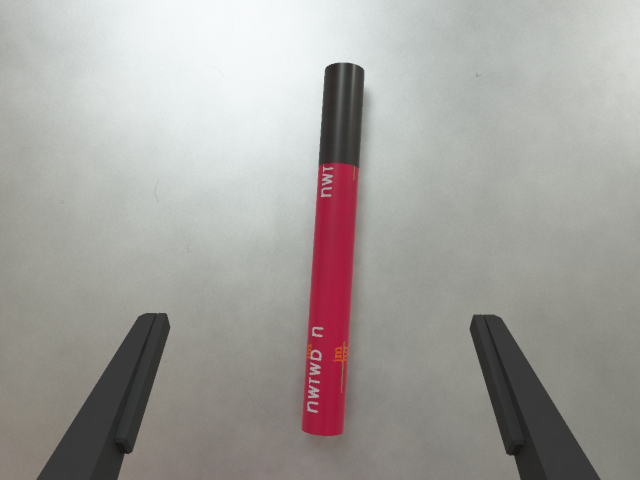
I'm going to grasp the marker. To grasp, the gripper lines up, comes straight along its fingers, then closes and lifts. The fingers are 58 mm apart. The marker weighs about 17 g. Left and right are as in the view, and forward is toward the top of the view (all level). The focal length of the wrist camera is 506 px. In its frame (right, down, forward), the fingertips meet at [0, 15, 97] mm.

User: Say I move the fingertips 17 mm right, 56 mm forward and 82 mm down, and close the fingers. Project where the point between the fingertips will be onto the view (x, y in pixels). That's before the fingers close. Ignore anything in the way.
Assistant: [367, 153]

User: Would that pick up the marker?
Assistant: No

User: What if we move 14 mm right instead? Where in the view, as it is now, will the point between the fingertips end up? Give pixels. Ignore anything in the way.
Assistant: [395, 319]

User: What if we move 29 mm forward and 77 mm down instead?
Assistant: [320, 224]

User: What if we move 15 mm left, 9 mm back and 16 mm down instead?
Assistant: [252, 356]

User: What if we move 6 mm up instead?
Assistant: [319, 321]
